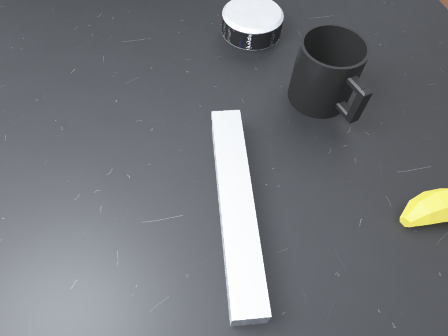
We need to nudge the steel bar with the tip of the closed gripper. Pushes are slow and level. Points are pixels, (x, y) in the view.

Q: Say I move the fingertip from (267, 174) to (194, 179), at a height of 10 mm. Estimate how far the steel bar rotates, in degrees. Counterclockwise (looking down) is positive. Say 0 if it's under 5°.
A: 32
